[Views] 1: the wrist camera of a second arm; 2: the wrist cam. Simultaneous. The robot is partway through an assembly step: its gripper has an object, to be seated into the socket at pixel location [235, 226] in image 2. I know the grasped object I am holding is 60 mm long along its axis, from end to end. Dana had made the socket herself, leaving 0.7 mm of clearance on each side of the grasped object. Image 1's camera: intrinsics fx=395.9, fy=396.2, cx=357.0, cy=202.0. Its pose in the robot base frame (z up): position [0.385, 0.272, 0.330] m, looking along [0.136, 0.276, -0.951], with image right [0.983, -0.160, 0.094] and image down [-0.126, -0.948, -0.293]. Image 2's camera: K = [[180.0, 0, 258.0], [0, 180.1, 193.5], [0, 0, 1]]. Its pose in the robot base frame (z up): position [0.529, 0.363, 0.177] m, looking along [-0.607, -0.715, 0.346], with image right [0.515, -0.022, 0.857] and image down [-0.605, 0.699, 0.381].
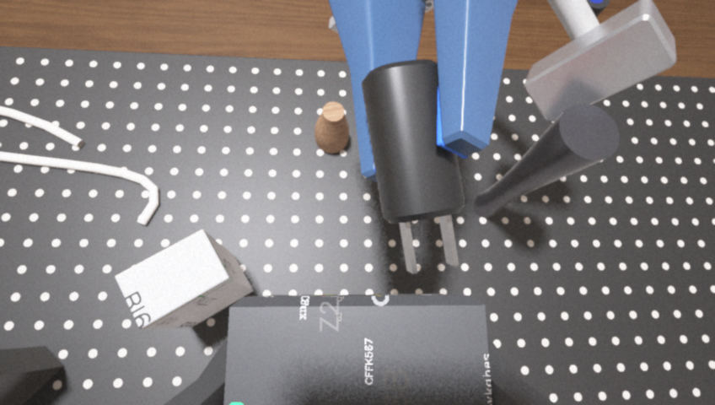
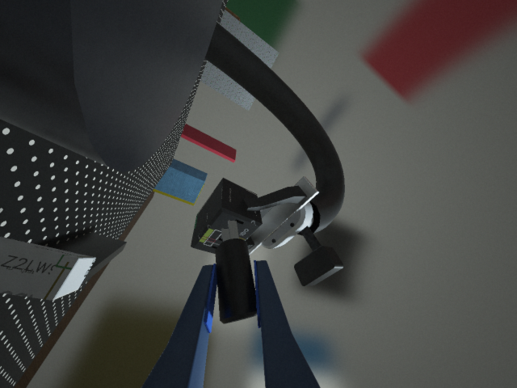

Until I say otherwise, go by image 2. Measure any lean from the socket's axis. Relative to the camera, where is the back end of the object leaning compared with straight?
Away from the camera

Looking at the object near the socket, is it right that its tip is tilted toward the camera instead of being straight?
Yes

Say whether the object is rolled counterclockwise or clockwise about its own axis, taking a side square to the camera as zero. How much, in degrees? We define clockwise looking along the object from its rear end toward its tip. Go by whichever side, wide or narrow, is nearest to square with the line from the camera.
27° clockwise
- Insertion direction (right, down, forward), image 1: [0.01, 0.98, -0.21]
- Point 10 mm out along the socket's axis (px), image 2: (235, 236)

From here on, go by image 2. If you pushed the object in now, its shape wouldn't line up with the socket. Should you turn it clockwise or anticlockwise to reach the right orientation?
Turn it clockwise.

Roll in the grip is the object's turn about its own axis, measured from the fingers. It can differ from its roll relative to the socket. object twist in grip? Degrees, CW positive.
+32°

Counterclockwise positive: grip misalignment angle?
-32°
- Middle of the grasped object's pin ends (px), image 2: (228, 224)

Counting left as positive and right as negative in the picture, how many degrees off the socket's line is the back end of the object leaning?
-6°

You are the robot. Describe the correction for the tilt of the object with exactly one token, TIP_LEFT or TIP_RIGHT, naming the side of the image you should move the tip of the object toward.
TIP_RIGHT

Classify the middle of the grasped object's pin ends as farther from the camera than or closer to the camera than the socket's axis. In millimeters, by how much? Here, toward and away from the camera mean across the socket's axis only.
10.8 mm closer
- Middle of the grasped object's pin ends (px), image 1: (432, 268)
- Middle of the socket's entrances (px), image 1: (417, 294)
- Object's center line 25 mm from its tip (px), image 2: (232, 258)
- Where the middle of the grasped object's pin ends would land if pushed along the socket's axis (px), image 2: (228, 217)
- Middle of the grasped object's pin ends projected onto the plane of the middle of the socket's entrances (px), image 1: (434, 294)
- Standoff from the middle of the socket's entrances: 7.3 mm
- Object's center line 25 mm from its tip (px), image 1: (419, 186)

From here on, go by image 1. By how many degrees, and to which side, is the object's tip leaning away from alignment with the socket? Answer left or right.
7 degrees, right

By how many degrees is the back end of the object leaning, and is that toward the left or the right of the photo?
7°, toward the left.

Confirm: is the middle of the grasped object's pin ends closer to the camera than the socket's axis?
No

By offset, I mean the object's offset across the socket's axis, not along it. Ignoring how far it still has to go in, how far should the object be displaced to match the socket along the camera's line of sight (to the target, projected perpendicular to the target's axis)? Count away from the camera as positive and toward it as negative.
-11.0 mm
